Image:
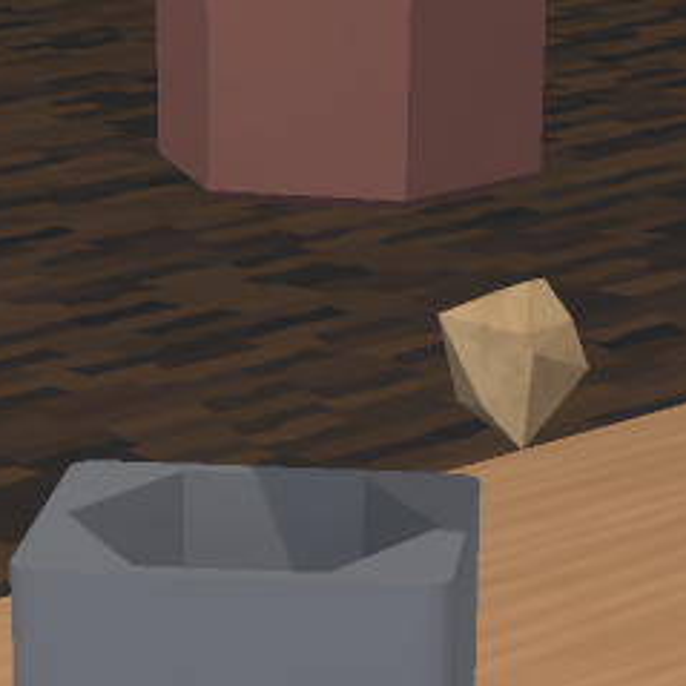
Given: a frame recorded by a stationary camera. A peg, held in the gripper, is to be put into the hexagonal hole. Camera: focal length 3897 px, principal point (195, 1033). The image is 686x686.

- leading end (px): (346, 173)
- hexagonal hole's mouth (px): (252, 519)
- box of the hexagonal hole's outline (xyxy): [73, 471, 431, 572]
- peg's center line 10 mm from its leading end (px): (347, 73)
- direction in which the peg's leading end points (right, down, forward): [0.00, 0.91, 0.41]

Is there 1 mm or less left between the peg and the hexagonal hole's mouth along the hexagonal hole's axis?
no
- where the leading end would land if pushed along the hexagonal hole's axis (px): (343, 524)
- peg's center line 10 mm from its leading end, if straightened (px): (347, 74)

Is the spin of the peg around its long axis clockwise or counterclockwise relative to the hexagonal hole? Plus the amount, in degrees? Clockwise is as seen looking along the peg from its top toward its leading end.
7° clockwise

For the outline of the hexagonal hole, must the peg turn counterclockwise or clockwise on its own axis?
counterclockwise

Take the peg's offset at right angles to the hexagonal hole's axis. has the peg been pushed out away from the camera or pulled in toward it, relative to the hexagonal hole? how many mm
pulled in toward the camera, 1.6 mm
